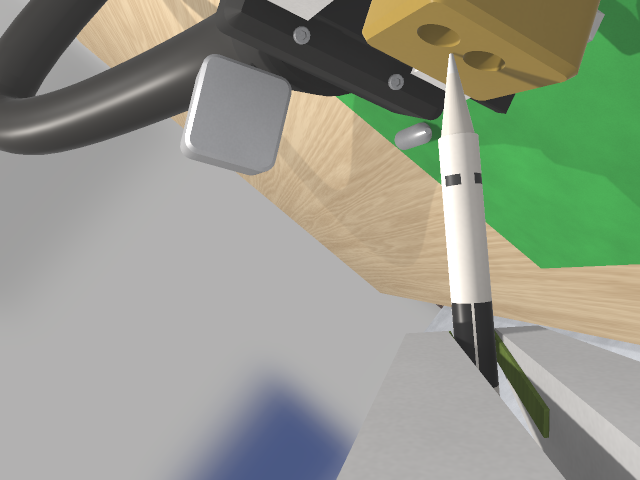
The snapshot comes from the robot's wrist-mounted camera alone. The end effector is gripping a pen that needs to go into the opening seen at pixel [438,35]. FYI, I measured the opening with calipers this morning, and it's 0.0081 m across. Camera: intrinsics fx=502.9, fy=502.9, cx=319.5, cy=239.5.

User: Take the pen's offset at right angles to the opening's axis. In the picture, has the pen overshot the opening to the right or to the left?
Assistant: It has overshot to the right.
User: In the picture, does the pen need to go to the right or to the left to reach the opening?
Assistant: It needs to go to the left.
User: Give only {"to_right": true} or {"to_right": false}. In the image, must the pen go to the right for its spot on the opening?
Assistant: {"to_right": false}
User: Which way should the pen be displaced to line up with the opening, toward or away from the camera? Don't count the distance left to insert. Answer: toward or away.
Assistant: toward
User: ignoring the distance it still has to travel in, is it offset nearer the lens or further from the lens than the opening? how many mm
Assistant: further from the lens, 5 mm
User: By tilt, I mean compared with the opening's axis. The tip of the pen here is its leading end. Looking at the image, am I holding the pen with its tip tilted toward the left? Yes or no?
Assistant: Yes
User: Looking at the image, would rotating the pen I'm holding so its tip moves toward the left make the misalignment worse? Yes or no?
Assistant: Yes
